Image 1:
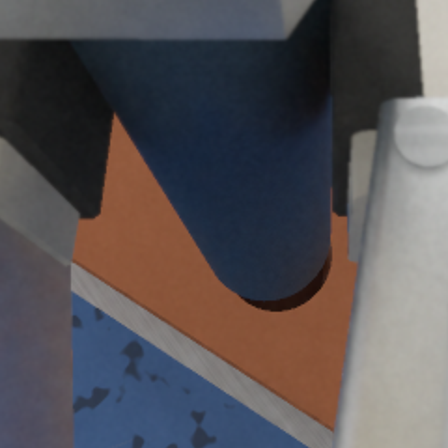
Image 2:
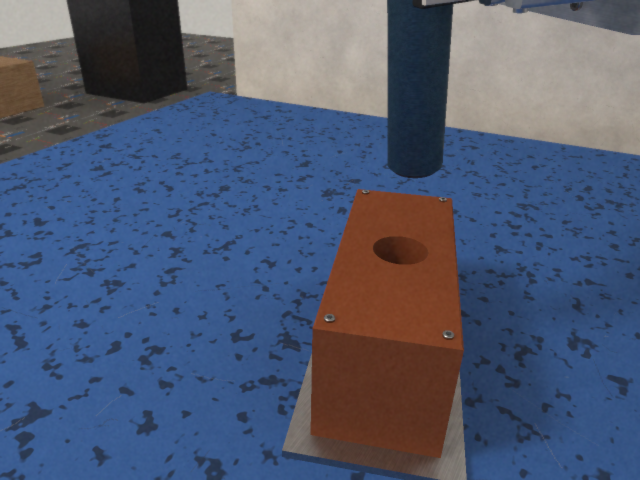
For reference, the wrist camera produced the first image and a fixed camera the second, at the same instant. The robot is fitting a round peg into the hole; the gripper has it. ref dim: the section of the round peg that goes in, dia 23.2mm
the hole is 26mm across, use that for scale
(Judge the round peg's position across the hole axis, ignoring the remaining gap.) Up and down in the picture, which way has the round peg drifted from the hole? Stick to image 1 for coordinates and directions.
Down
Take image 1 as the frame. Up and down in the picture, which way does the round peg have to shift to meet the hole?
Up
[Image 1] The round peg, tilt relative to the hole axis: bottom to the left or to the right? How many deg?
2.8 degrees right
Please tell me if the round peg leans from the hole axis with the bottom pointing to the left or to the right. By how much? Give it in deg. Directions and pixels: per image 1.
2.8 degrees right
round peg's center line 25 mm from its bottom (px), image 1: [257, 197]
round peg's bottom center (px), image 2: [414, 167]
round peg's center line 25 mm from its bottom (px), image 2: [416, 111]
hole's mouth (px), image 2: [400, 249]
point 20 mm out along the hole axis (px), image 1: [276, 243]
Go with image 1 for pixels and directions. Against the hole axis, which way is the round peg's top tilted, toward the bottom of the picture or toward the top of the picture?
up
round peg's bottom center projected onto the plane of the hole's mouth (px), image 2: [404, 250]
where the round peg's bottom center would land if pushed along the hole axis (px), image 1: [273, 260]
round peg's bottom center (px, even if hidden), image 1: [268, 238]
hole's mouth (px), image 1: [277, 253]
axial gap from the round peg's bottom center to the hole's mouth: 4.13 cm
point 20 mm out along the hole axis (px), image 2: [404, 211]
